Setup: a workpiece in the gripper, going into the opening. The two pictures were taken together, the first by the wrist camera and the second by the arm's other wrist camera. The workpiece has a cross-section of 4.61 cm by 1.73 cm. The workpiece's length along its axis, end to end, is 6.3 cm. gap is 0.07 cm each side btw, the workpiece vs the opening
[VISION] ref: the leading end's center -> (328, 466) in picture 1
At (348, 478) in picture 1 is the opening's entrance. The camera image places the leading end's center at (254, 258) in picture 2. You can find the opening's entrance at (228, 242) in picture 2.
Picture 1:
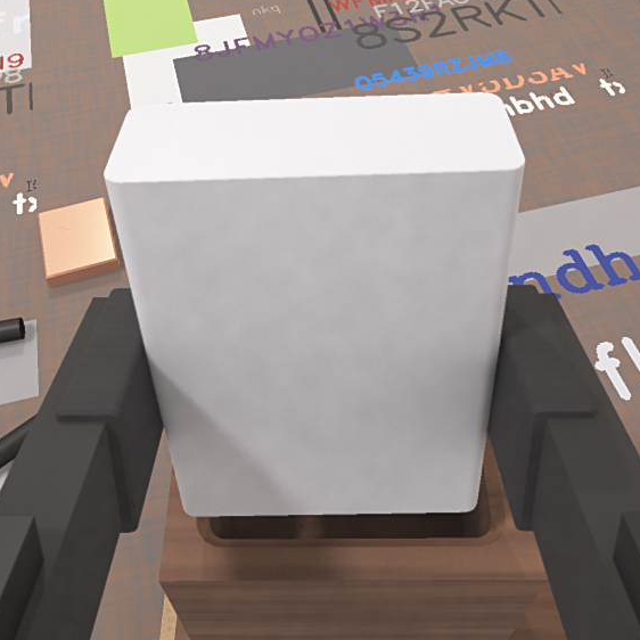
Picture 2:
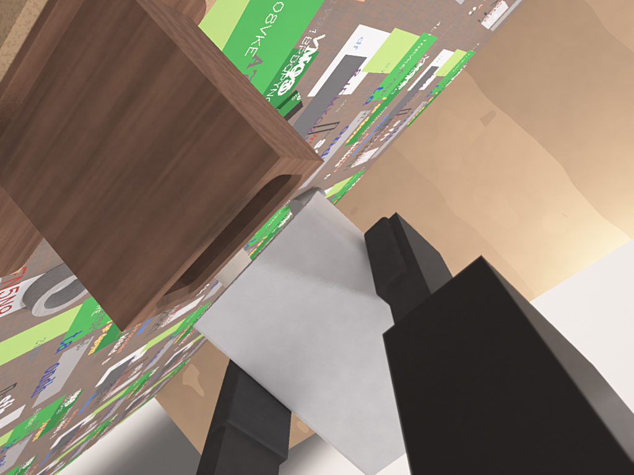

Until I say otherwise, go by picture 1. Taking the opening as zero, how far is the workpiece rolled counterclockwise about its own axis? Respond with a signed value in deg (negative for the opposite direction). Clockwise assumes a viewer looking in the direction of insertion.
0
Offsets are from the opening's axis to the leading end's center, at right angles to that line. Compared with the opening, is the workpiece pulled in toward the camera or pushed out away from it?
Pulled in
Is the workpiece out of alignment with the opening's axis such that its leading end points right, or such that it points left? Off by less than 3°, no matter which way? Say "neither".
neither
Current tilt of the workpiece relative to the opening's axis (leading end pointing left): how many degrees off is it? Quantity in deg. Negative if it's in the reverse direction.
-2
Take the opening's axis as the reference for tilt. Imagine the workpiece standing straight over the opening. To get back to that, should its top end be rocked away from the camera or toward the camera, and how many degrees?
Toward the camera, 12 degrees.
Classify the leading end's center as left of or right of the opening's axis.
Left
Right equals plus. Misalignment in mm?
-3.4 mm
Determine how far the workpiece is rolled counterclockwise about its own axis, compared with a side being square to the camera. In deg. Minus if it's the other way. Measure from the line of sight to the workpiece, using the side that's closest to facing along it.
-2
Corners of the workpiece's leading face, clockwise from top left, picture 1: (195, 426), (462, 420), (479, 512), (181, 517)
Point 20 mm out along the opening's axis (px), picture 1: (350, 426)
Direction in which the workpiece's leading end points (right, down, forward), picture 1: [0.05, 0.81, 0.59]
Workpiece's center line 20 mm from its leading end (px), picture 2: (311, 308)
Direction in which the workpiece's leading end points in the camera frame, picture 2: [-0.73, -0.68, -0.09]
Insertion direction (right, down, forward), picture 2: [-0.67, -0.74, 0.10]
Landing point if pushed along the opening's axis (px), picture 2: (233, 234)
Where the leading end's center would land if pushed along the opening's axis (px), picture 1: (328, 486)
